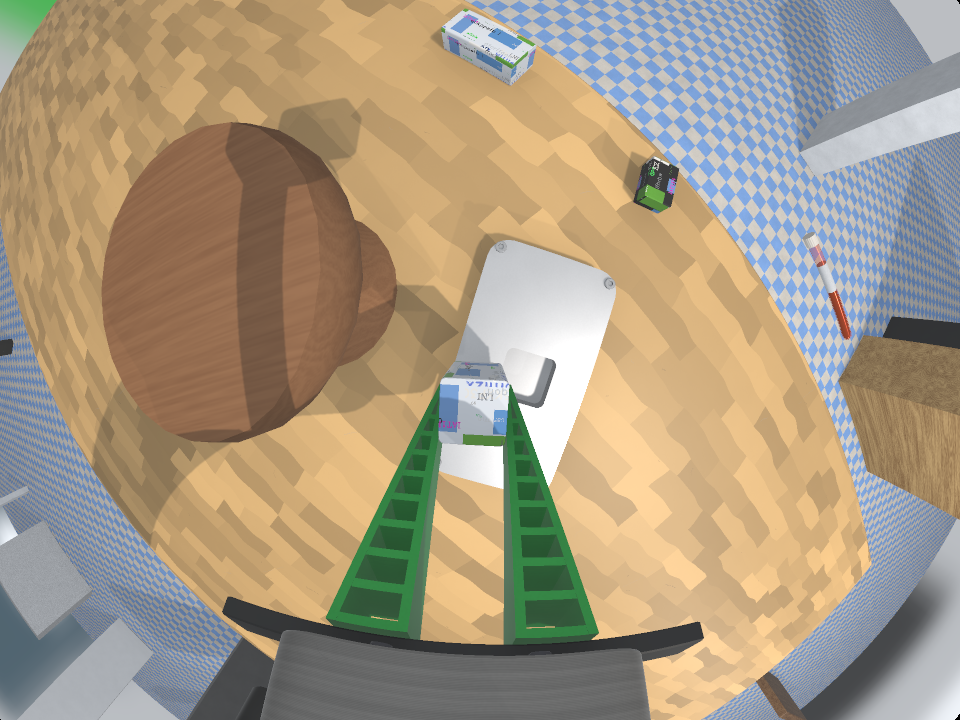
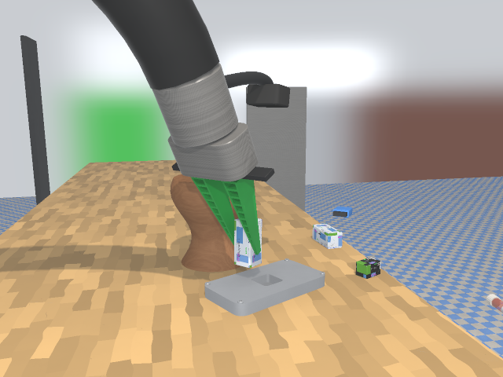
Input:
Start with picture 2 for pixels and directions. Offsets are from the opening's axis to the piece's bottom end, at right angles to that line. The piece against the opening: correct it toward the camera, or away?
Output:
toward the camera
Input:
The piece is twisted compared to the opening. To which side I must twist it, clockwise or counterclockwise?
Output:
Clockwise
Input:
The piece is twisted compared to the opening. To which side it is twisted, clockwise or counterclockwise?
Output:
Counterclockwise
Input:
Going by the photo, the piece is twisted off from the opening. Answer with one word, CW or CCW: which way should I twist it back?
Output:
CW
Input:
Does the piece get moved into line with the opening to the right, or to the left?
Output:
right
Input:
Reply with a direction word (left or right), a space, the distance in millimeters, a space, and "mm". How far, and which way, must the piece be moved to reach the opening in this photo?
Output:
right 22.1 mm
